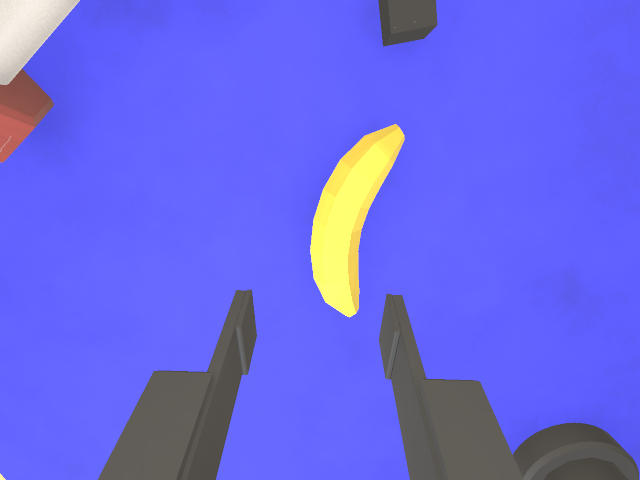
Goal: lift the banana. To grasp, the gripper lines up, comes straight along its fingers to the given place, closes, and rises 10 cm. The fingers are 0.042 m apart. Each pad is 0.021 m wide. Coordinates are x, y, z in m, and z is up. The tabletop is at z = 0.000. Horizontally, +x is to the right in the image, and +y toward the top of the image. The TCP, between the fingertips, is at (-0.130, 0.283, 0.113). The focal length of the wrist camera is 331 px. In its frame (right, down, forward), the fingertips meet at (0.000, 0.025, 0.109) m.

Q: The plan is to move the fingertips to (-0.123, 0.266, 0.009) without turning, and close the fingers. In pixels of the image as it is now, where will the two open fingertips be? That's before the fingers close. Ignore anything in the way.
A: (300, 256) and (365, 258)

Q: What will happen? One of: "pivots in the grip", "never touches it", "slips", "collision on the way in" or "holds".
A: holds

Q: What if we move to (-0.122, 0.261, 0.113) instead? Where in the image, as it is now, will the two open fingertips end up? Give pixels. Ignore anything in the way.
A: (282, 369) and (402, 373)

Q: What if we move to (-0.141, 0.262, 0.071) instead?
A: (252, 307) and (341, 310)
